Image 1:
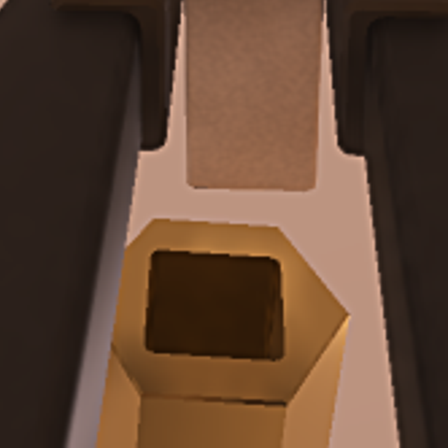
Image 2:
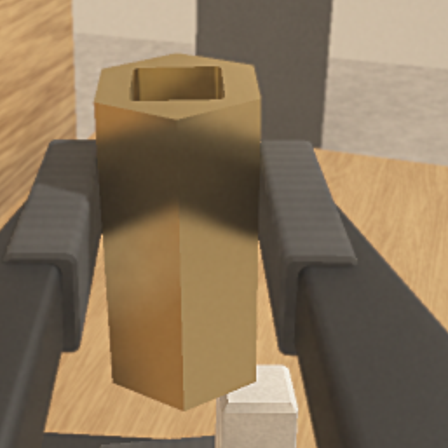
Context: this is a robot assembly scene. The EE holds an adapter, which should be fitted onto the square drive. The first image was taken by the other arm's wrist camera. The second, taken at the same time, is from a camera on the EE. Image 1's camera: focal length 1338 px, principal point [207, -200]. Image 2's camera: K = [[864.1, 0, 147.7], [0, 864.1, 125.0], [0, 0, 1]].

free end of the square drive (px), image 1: [251, 154]
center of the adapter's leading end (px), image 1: [215, 302]
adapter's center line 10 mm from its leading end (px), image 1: [207, 378]
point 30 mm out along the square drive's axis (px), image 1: [248, 364]
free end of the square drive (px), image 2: [256, 383]
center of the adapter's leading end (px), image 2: [183, 357]
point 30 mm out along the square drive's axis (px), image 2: [262, 223]
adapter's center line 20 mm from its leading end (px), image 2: [181, 252]
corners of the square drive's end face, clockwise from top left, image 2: [222, 364], [283, 364], [292, 403], [227, 403]
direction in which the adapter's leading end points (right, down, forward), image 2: [0.04, 0.91, 0.40]
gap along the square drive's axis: 7 mm
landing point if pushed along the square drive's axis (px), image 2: [183, 395]
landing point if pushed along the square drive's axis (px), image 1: [215, 244]
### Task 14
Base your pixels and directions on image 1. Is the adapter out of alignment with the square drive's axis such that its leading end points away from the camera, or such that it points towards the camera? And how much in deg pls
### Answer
1° away
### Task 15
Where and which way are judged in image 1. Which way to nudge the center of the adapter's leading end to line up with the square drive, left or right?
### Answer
right
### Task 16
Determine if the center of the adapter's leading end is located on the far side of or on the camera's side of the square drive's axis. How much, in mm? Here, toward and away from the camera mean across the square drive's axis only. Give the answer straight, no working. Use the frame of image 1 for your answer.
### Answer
12 mm to the camera's side
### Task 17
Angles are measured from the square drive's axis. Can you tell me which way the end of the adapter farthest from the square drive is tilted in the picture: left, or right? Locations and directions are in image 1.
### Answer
Left
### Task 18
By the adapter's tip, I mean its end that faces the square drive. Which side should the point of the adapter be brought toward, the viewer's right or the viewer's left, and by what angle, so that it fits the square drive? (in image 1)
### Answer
The viewer's left, 4°
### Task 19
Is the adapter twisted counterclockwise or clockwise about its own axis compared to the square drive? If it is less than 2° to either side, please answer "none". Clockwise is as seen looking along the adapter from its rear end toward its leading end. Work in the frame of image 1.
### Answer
none
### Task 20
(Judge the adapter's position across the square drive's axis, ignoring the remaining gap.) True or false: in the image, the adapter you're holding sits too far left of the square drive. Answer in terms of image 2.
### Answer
True
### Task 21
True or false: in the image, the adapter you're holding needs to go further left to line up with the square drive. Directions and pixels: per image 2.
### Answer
False
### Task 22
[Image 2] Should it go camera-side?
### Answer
No.
